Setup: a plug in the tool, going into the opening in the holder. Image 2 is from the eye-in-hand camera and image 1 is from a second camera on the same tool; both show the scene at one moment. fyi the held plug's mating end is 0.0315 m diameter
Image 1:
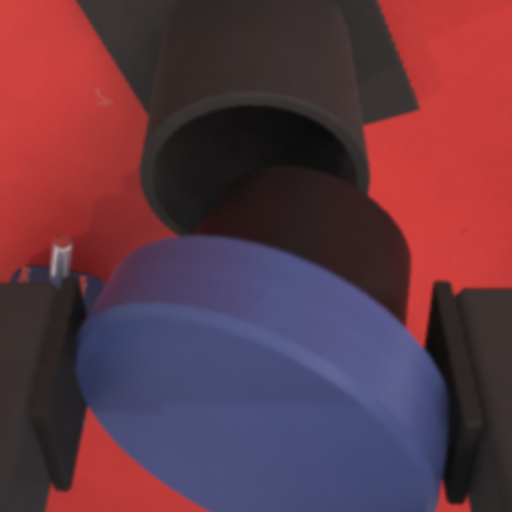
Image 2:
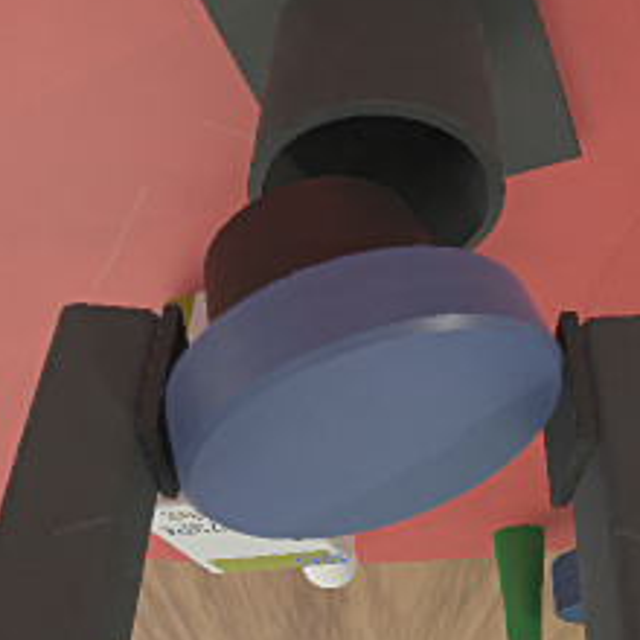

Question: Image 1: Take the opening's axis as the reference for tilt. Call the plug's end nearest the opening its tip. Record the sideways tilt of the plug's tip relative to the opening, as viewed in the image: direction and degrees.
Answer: Right, 19°
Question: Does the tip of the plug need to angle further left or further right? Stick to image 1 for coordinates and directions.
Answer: Further left
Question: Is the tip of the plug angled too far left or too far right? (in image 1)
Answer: Too far right
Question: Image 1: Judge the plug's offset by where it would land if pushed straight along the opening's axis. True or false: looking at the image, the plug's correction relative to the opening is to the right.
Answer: False
